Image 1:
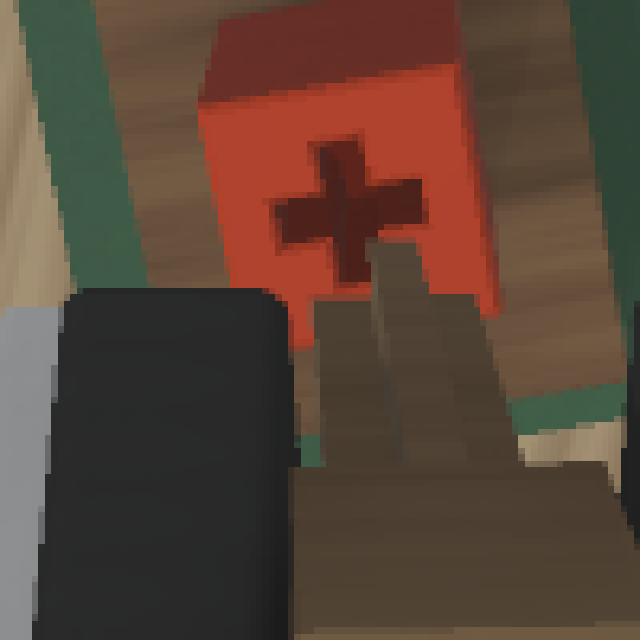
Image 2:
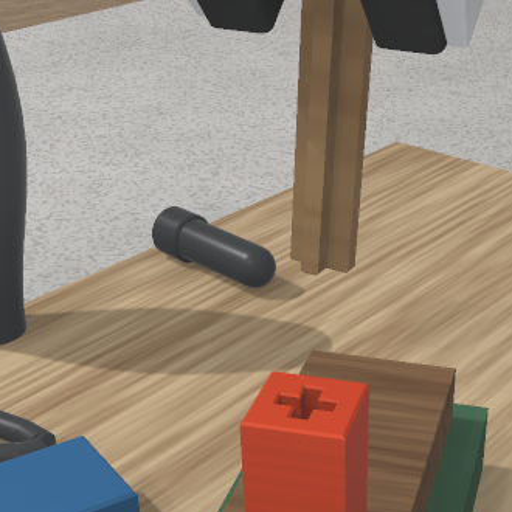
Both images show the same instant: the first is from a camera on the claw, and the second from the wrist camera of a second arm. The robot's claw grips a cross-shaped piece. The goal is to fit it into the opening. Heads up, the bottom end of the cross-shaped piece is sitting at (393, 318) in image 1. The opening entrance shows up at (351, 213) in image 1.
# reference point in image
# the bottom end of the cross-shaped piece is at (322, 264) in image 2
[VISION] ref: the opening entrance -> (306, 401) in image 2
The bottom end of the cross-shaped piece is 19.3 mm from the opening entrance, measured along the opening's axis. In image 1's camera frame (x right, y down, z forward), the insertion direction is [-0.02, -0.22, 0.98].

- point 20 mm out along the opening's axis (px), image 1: (343, 329)
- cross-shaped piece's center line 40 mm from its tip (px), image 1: (447, 609)
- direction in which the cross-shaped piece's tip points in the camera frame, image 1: [-0.06, -0.17, 0.98]
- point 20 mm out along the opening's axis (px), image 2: (303, 256)
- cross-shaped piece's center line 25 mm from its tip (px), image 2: (336, 39)
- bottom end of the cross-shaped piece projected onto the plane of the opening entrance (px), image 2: (323, 404)
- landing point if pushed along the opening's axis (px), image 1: (394, 207)
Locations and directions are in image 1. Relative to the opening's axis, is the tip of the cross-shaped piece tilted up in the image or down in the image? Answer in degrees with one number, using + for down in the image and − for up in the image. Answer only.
2.9
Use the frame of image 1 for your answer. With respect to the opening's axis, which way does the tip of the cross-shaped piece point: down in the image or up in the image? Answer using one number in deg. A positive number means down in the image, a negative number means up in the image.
2.9
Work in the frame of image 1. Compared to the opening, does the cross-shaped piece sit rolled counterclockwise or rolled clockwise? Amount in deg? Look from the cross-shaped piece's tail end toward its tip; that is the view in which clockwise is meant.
clockwise, 9.8°
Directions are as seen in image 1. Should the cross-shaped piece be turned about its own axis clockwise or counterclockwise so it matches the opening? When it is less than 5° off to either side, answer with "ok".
counterclockwise
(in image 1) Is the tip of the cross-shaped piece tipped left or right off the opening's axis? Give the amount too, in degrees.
left, 2.8°
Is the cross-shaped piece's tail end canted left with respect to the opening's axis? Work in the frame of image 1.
no
